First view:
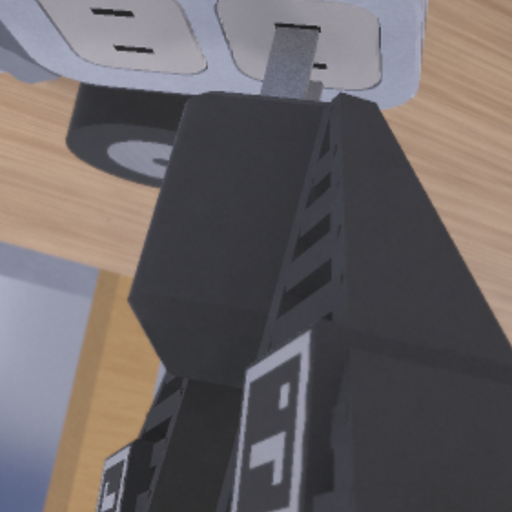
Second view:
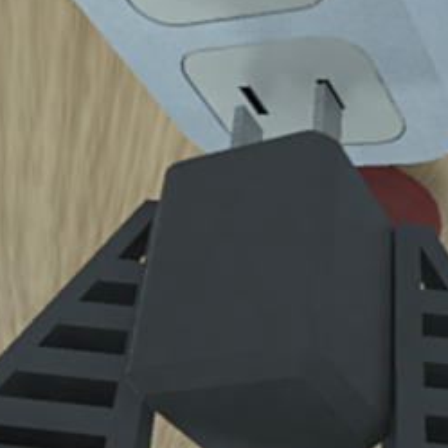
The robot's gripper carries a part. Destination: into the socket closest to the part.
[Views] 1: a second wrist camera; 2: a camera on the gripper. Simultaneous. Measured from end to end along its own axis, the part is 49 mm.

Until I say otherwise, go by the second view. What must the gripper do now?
Tilt the part's tail end 9° left and 8° farther from the camera, pivoting on its tip. Then push it straight in.

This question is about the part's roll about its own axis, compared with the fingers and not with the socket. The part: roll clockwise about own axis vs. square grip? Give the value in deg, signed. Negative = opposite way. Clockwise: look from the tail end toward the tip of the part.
-28

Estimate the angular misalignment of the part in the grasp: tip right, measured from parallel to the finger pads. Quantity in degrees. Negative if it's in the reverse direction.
0

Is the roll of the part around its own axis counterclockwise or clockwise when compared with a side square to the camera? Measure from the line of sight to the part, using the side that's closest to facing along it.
Counterclockwise
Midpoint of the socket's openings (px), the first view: (301, 47)
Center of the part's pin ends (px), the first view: (301, 56)
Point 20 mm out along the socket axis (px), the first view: (281, 169)
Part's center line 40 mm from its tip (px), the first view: (247, 298)
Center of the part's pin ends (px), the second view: (288, 106)
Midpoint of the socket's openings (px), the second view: (291, 97)
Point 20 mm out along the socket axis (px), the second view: (253, 213)
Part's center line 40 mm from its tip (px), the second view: (264, 357)
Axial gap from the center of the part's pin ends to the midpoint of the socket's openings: 1.6 mm
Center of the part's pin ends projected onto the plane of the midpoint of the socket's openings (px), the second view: (291, 98)
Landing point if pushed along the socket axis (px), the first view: (302, 47)
